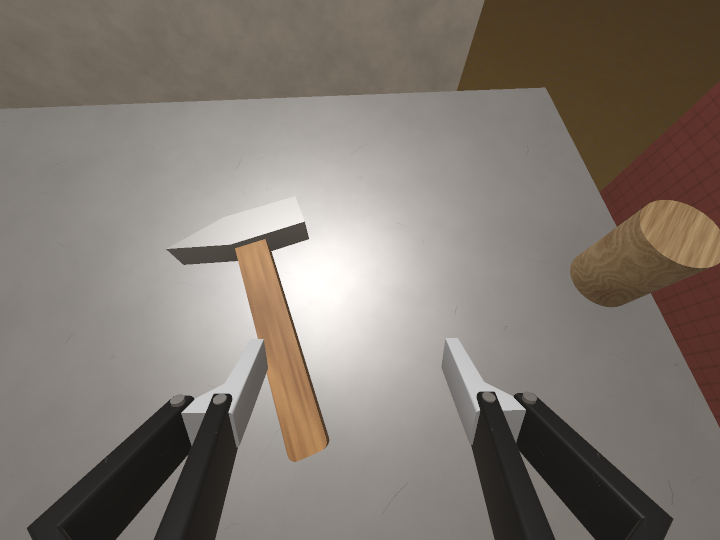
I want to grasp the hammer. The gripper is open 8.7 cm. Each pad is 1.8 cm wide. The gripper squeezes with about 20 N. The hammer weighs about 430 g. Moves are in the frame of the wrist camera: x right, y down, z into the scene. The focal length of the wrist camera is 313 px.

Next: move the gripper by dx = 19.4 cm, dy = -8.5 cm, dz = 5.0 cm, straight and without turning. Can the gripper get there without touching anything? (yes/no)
no

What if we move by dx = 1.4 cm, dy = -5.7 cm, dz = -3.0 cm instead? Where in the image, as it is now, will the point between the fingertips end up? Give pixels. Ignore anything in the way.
[390, 228]

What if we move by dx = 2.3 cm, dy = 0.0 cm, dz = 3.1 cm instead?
[395, 339]

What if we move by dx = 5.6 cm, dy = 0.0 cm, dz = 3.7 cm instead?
[447, 337]

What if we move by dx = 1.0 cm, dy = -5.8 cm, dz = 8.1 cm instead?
[370, 248]
